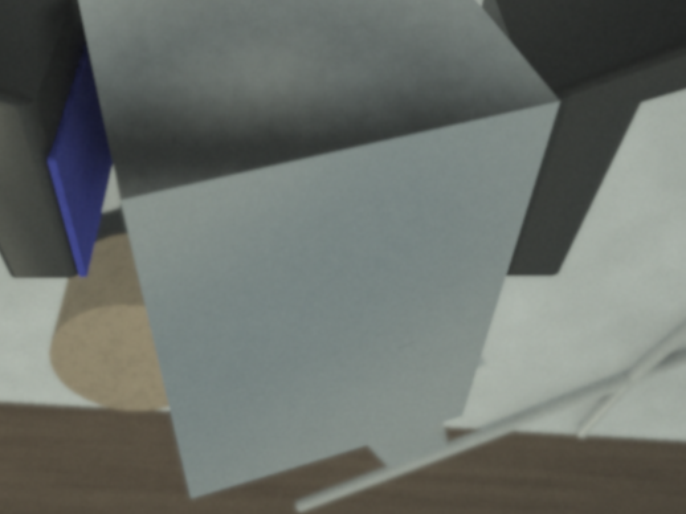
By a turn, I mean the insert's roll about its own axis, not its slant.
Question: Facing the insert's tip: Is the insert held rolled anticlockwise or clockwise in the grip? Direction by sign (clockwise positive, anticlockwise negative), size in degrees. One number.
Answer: 17
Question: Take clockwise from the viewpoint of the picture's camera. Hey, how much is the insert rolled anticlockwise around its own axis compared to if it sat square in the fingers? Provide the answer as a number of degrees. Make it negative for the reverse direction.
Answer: 17
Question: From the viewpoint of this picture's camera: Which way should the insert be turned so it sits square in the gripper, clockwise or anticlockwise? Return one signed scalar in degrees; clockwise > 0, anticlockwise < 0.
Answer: 17
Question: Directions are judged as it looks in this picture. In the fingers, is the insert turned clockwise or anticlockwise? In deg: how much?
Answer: 17° anticlockwise
